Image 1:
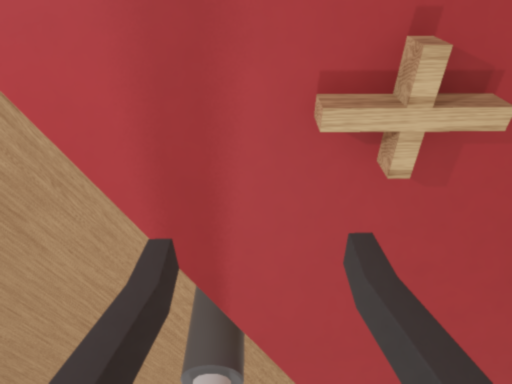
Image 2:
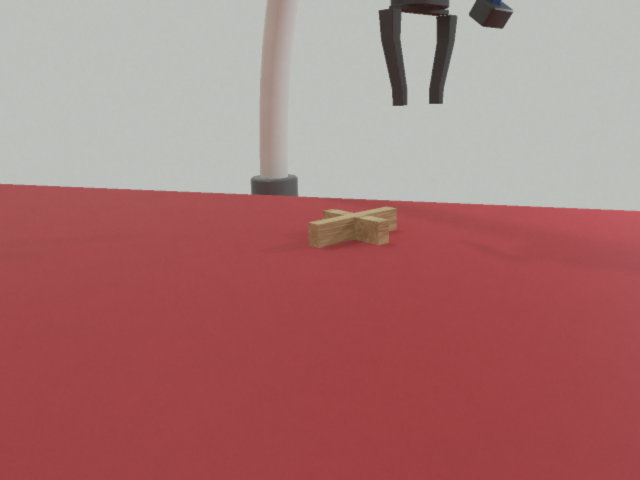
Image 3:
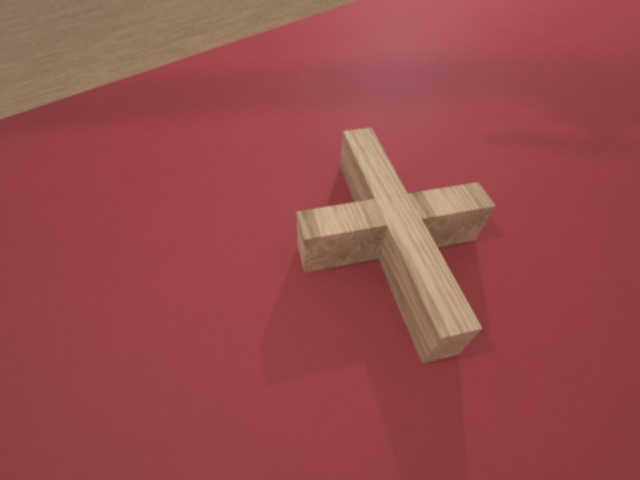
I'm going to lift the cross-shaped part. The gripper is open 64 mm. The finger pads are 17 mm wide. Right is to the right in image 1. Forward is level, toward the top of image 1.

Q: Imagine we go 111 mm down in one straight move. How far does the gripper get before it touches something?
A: All the way
